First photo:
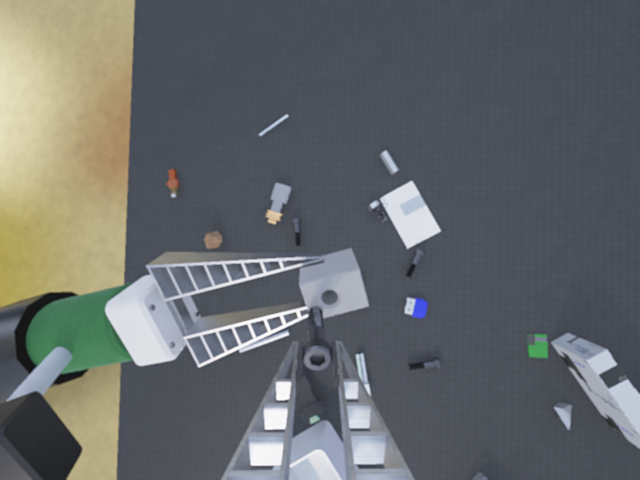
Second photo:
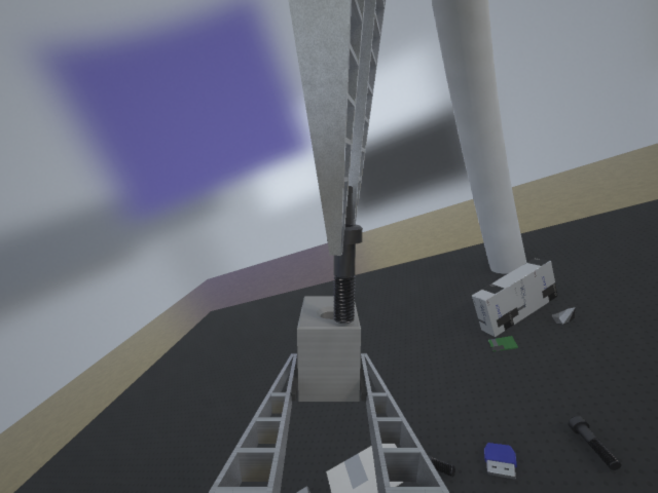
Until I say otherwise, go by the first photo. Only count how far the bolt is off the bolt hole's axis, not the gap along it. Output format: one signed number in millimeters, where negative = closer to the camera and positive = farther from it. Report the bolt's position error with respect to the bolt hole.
8
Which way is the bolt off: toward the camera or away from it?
Away from the camera, 8 mm.
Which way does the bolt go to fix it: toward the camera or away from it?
Toward the camera, 8 mm.
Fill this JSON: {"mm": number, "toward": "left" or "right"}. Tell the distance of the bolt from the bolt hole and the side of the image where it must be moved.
{"mm": 10, "toward": "right"}
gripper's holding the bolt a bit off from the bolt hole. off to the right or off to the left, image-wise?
to the left
